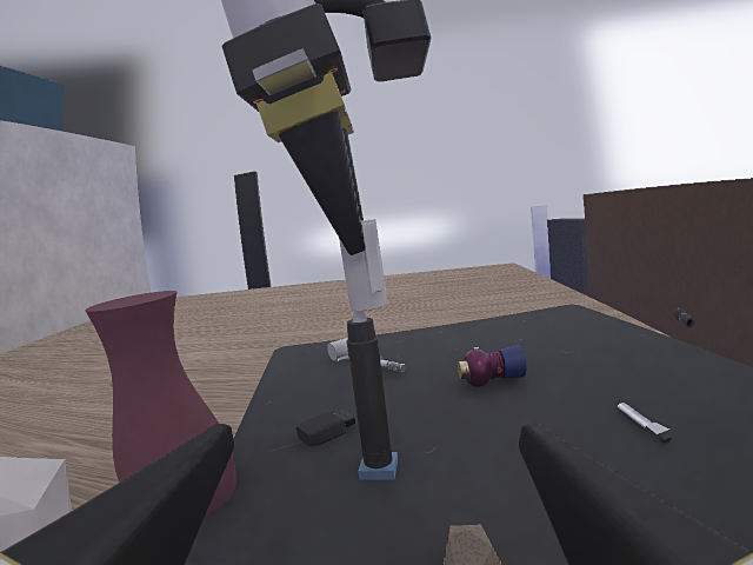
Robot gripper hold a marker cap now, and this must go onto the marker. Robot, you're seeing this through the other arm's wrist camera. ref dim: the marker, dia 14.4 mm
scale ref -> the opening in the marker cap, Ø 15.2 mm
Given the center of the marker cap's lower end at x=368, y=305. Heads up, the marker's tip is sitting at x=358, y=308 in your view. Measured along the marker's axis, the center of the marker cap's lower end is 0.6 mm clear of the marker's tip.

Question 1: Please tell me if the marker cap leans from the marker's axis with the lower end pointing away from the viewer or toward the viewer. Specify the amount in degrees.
away, 2.0°
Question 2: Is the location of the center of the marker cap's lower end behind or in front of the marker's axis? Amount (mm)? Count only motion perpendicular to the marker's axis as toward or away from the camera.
Hard to tell from this view: somewhere between 3.0 mm in front and 9.0 mm behind. I'd look again from closer, or from another side.
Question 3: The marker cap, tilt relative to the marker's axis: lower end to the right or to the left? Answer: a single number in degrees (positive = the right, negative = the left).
1.9
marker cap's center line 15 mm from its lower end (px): x=364, y=276
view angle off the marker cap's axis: 76.4°
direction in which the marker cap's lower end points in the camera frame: [0.14, 0.97, 0.18]
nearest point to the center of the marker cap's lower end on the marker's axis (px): x=358, y=307
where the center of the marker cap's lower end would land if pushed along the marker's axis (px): x=369, y=306
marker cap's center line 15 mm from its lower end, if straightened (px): x=365, y=276
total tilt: 2.8°
